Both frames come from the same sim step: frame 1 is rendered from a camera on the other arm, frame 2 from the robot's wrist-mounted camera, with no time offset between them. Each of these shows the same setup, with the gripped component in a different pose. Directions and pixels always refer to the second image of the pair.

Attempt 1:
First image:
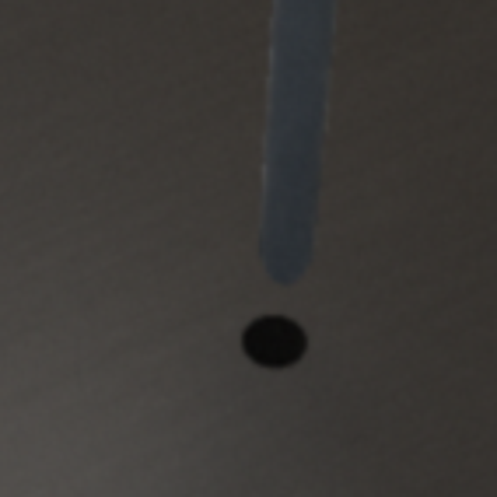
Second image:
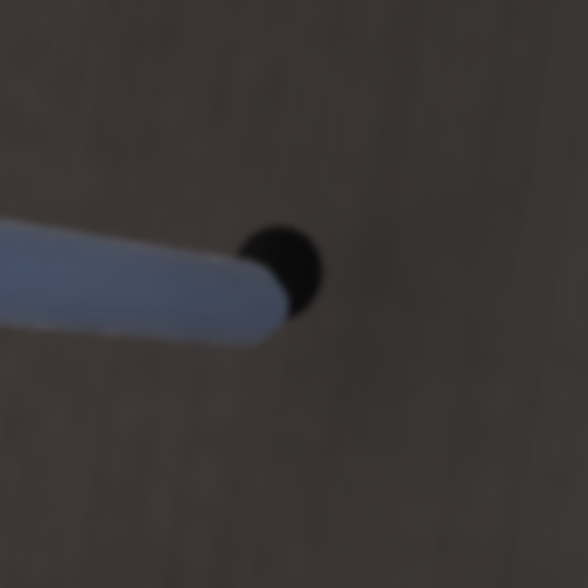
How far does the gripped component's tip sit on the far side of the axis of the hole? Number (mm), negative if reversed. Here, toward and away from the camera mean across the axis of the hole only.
-2.9
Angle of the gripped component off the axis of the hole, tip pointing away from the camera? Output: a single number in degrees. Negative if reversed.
0
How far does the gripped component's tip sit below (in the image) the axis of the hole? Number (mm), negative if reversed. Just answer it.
2.8
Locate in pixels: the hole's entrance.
(277, 273)
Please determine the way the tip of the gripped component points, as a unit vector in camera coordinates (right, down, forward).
[0.52, 0.03, 0.85]

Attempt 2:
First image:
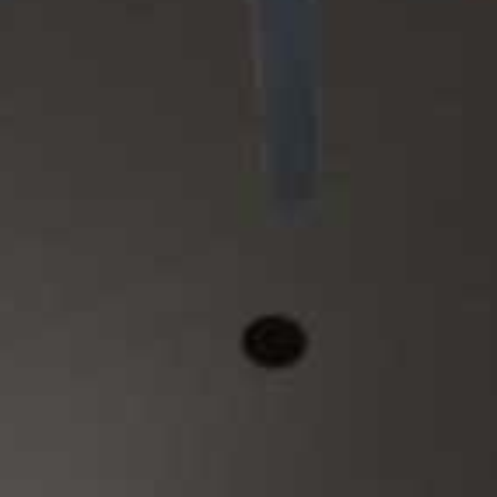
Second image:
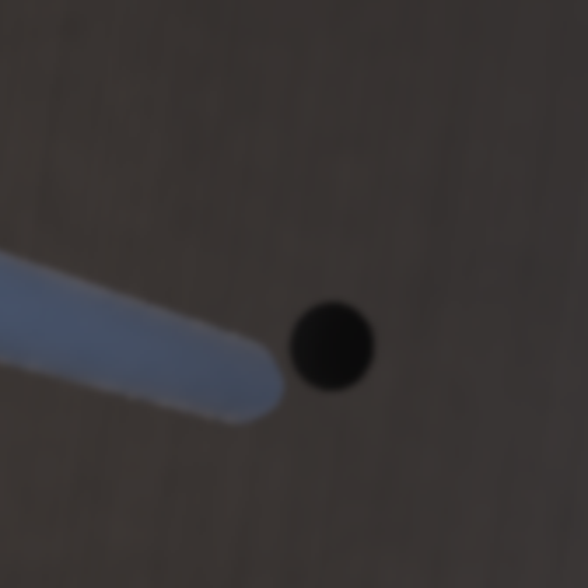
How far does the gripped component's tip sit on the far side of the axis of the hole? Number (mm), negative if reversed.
-3.1
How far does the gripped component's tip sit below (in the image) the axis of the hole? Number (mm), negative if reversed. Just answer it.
3.7
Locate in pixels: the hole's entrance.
(331, 346)
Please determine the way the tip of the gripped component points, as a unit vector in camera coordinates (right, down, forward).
[0.52, 0.13, 0.85]

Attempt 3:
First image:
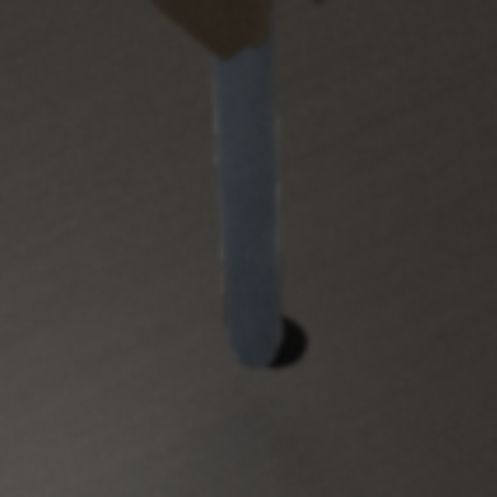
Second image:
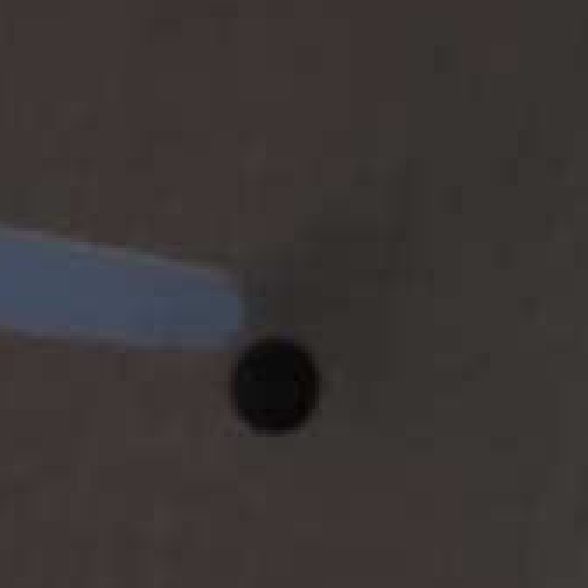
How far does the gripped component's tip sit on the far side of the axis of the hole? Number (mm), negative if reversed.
2.8
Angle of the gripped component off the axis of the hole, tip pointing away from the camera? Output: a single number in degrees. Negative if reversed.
5
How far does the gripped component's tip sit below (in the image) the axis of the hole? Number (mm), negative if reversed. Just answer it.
-5.3
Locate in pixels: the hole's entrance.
(274, 386)
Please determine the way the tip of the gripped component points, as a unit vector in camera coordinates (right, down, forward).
[0.47, 0.04, 0.88]

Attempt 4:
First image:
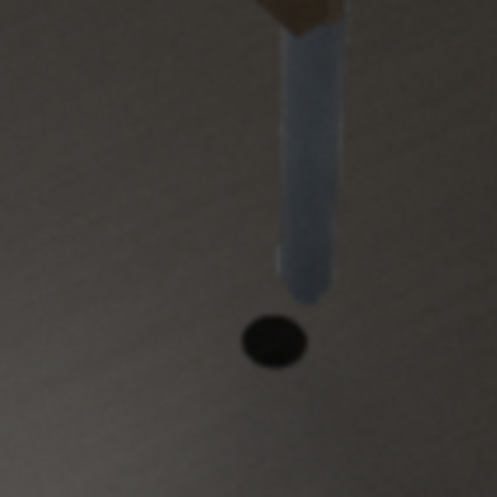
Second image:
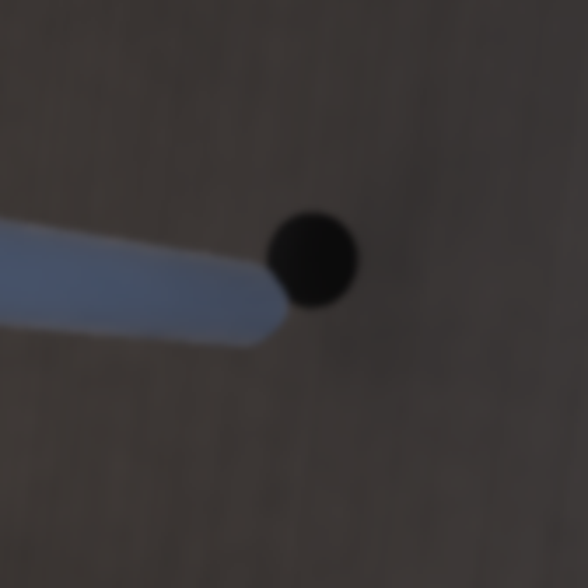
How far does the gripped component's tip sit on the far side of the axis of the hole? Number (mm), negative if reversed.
0.9
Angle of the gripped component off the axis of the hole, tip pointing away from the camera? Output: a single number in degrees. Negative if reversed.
-1
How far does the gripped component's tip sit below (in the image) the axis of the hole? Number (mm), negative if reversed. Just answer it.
3.6
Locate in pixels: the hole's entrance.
(311, 260)
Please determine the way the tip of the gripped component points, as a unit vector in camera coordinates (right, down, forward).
[0.52, 0.03, 0.85]

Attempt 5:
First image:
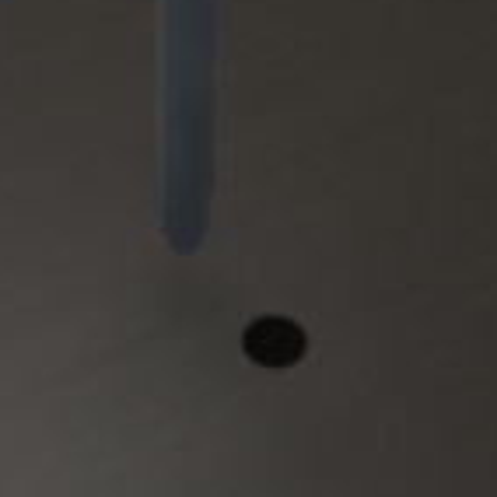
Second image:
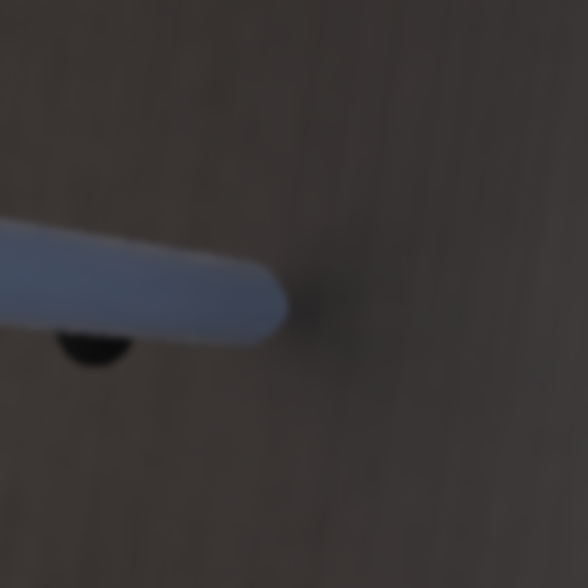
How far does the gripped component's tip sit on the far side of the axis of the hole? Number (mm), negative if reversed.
-15.9
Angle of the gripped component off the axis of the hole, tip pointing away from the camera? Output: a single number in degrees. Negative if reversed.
0
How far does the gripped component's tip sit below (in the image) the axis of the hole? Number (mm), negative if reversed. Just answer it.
-2.6
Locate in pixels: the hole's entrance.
(95, 320)
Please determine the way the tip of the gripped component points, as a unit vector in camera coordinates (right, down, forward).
[0.52, 0.03, 0.85]
